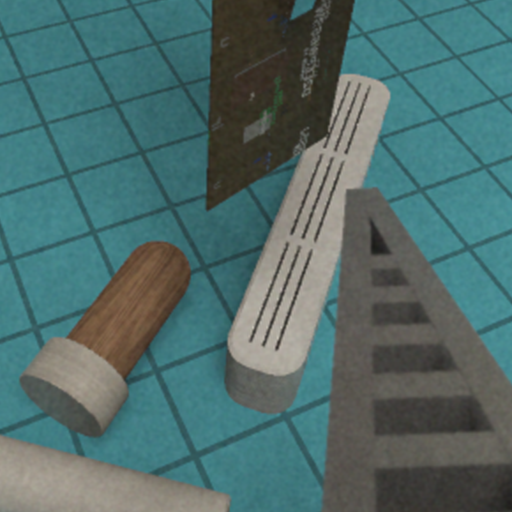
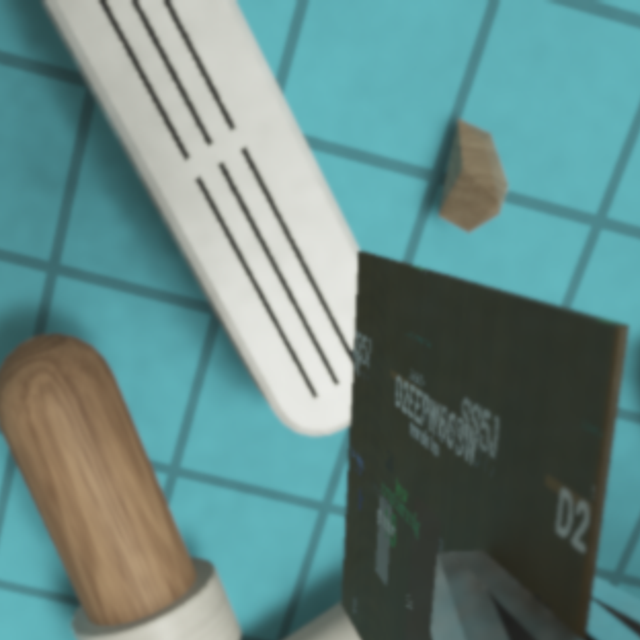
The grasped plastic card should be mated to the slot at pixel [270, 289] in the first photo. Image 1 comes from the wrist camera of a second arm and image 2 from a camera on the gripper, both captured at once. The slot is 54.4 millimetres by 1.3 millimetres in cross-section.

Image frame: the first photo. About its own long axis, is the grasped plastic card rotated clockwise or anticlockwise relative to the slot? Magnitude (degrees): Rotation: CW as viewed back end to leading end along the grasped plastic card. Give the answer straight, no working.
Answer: 30° clockwise

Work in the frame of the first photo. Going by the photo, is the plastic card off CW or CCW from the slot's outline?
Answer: It's off 30° CW.

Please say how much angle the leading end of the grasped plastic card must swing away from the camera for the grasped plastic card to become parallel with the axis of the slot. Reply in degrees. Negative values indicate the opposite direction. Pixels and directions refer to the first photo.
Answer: +1

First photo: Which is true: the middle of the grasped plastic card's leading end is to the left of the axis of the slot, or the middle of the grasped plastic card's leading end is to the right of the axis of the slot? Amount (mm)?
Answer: 6.2 mm left

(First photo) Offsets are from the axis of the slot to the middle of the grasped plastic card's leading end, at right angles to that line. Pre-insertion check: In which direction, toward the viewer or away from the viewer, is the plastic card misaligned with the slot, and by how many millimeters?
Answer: Toward the viewer, 11.4 mm
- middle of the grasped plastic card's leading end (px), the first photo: (269, 171)
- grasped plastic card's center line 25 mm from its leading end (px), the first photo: (276, 115)
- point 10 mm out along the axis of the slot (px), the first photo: (272, 276)
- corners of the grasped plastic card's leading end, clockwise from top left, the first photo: (209, 208), (322, 136), (324, 138), (210, 210)
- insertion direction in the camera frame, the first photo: [-0.03, 0.62, 0.79]
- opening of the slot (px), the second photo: (259, 291)
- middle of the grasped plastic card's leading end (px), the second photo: (351, 437)
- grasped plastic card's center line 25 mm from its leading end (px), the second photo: (390, 479)
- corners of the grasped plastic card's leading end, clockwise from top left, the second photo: (356, 260), (362, 260), (346, 595), (341, 595)
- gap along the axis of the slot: 85.1 mm
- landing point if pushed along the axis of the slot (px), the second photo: (270, 350)
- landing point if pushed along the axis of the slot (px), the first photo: (252, 309)

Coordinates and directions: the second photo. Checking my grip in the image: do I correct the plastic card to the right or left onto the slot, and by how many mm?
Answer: Left, 3.2 mm

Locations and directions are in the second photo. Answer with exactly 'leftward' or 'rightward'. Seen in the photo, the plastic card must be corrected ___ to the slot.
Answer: leftward
